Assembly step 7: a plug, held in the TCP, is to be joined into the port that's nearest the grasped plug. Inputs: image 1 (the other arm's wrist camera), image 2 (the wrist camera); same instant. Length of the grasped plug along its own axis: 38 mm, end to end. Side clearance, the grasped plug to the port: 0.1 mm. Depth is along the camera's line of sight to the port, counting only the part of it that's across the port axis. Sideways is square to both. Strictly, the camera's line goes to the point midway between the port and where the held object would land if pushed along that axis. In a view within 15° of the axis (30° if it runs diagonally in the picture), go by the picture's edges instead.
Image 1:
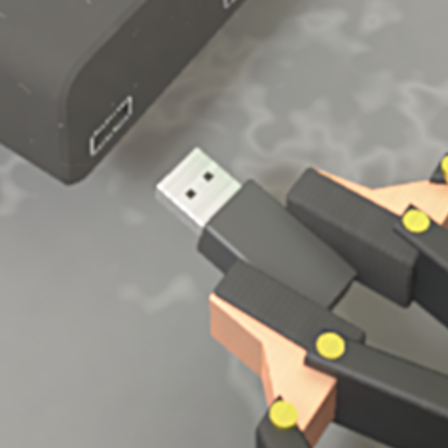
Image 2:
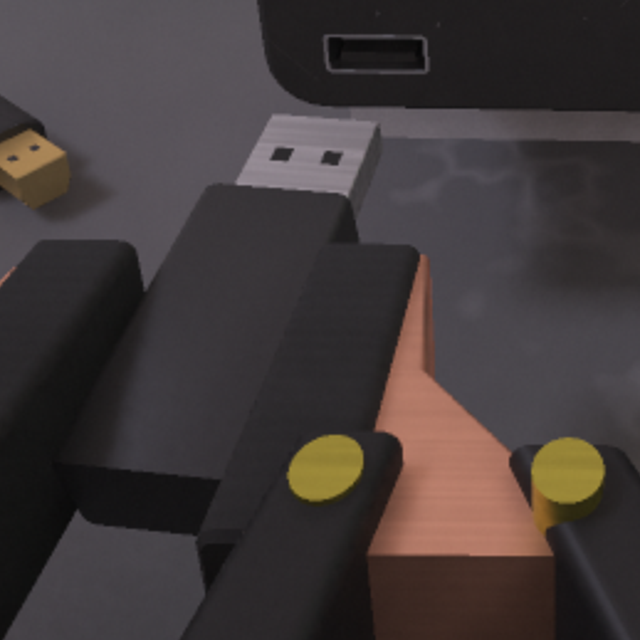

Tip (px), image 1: [175, 171]
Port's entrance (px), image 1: [111, 125]
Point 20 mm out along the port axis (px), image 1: [194, 175]
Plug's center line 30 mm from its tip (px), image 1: [296, 277]
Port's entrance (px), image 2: [376, 54]
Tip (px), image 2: [328, 131]
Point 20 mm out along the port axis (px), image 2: [333, 150]
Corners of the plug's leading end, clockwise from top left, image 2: [272, 112], [379, 120], [384, 149], [279, 141]
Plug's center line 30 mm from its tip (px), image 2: [205, 397]
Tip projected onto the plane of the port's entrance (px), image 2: [365, 53]
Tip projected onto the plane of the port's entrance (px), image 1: [106, 130]
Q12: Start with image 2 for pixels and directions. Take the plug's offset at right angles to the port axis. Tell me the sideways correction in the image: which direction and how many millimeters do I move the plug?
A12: Right, 1.3 mm
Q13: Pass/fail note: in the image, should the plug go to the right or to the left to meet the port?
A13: To the right
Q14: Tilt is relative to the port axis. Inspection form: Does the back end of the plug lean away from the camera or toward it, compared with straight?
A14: The back end leans 11.8° away from the camera.
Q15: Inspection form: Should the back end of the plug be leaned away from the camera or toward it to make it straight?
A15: The back end should be leaned 11.8° toward the camera.
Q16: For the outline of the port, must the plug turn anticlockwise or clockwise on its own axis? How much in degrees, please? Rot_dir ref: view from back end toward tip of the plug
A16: 0.0 degrees
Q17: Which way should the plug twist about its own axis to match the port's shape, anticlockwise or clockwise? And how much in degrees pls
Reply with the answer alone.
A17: 0.0 degrees
